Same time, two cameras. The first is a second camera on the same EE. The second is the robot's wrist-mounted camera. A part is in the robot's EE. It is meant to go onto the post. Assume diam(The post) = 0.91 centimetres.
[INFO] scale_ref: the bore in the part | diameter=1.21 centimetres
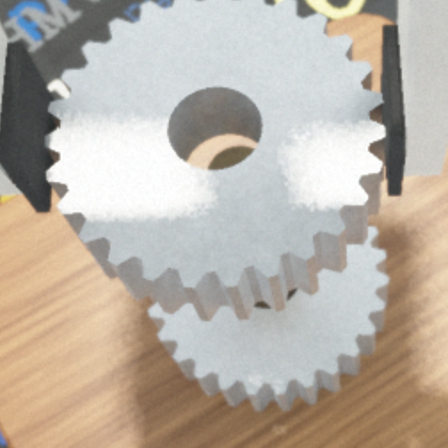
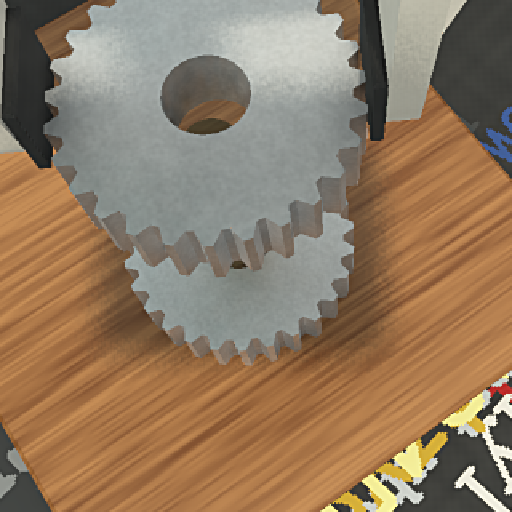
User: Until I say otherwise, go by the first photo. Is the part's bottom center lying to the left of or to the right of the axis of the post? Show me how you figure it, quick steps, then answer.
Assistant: Bottom at (227,173), post at (238,174)
Gap along the axis ≈ 1.6 mm
Pushed straight on, it lands at (229,178)
Its miss has a component of 10.1 px to the left
Scale that way ≈ 7.17 px/mm
Offset = 10.1 / 7.17 = 1.4 mm
Final answer: left
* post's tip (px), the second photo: (210,145)
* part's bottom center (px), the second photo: (217,136)
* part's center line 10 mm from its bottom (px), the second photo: (207,101)
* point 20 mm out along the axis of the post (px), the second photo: (188,73)
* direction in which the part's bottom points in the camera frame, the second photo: [0.01, 0.34, 0.94]
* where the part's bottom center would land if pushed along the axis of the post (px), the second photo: (219,141)

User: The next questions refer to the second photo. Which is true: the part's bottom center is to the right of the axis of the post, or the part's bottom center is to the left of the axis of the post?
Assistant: right

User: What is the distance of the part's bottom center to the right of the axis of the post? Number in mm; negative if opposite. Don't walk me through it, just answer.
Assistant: 1.4
